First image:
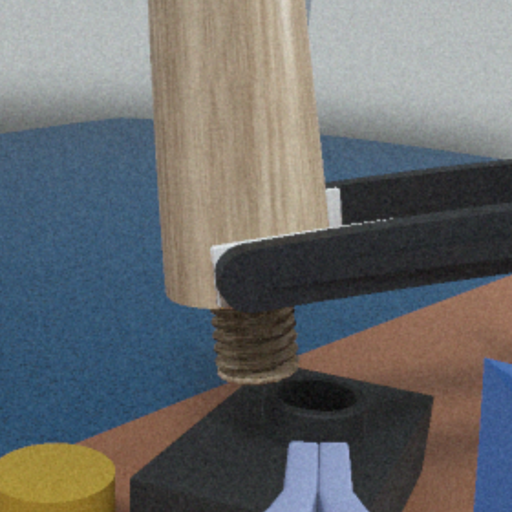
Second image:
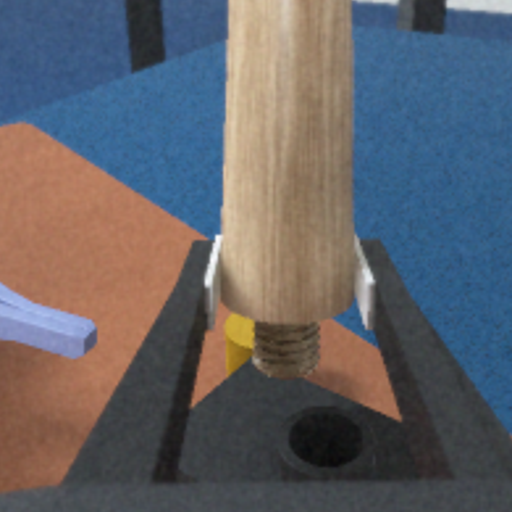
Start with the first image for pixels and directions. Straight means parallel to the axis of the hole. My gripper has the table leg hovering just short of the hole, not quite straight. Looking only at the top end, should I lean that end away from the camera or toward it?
Away from the camera.

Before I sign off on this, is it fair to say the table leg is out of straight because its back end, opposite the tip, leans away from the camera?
No

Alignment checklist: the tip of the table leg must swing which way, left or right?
left

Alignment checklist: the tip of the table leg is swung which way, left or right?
right

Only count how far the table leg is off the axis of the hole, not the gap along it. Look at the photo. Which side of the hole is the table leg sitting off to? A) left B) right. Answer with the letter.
A

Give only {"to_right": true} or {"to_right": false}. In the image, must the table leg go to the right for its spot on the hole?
{"to_right": true}

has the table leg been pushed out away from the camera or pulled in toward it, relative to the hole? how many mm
pulled in toward the camera, 12.7 mm
